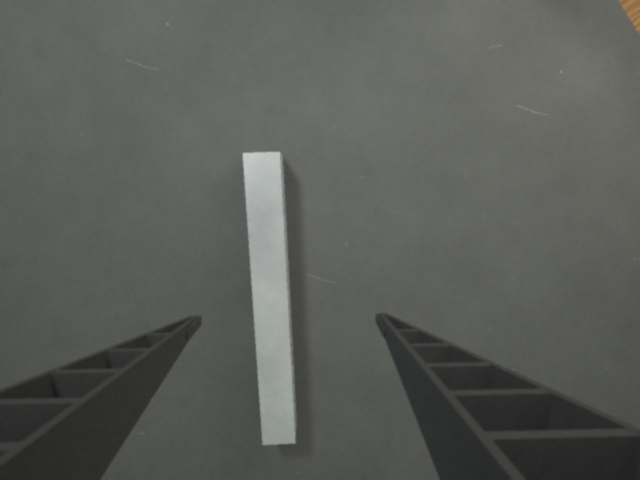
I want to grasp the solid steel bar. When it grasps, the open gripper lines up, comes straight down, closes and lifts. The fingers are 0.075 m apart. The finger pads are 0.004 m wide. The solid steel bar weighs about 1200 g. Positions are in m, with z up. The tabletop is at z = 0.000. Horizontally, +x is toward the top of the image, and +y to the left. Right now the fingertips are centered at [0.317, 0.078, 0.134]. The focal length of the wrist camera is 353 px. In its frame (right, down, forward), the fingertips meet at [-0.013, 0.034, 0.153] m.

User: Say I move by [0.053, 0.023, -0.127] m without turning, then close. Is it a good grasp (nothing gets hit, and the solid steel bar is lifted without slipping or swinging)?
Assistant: No.

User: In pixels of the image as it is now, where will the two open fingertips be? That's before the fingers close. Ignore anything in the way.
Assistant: [218, 193] and [317, 192]

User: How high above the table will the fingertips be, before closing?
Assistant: 0.007 m

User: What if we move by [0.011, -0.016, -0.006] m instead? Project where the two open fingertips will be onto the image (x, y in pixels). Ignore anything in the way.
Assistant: [241, 291] and [409, 289]

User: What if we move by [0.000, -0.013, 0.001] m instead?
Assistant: [232, 320] and [406, 318]

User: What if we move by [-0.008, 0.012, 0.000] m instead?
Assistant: [173, 338] and [346, 336]

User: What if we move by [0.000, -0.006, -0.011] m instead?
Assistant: [221, 311] and [383, 308]
